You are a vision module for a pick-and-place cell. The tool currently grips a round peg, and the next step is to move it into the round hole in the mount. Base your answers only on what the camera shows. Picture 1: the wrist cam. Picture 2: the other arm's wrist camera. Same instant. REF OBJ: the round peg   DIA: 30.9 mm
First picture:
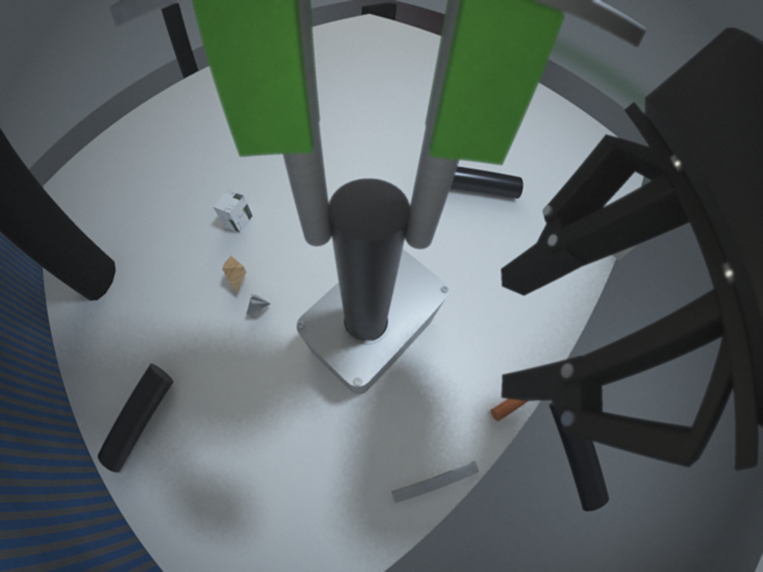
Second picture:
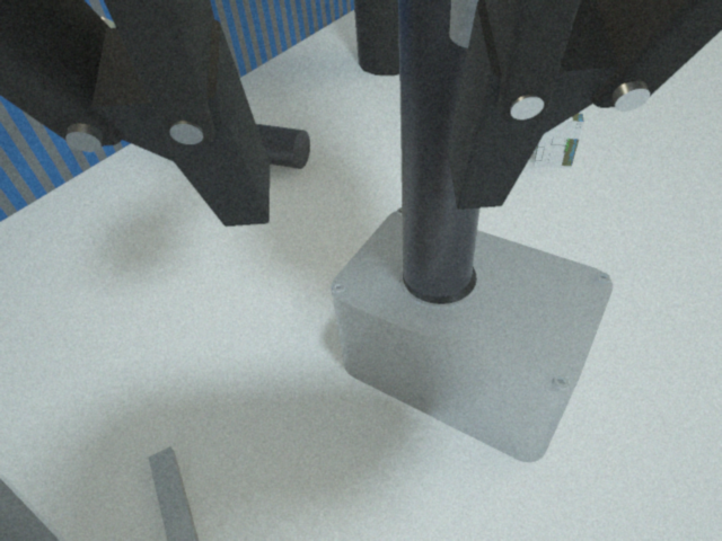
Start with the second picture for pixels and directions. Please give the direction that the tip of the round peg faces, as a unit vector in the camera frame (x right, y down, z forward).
[0.07, 0.68, 0.73]
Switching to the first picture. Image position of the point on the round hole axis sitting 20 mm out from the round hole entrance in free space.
[366, 311]
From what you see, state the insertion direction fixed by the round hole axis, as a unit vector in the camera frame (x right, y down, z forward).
[-0.05, 0.43, 0.90]
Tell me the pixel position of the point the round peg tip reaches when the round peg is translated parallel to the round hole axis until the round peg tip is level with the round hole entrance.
[365, 322]
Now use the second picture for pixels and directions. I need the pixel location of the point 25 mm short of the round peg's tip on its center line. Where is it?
[439, 229]
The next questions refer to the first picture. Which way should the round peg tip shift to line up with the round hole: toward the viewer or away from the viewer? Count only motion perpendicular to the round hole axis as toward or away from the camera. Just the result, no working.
Away
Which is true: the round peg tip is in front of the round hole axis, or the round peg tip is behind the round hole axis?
In front
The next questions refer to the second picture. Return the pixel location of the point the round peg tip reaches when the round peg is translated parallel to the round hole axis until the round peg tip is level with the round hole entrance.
[436, 276]
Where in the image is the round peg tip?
[437, 271]
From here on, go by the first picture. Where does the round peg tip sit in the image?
[365, 320]
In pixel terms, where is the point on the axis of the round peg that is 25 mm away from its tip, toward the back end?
[366, 308]
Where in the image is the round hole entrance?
[366, 320]
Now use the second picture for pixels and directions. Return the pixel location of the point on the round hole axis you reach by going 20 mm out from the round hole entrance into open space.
[441, 244]
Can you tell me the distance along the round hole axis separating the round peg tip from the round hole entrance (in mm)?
3.5
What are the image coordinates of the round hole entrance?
[439, 276]
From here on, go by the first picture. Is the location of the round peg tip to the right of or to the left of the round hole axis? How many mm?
0.1 mm left
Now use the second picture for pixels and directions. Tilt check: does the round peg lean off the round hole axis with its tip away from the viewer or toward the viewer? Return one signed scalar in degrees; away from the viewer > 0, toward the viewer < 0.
0
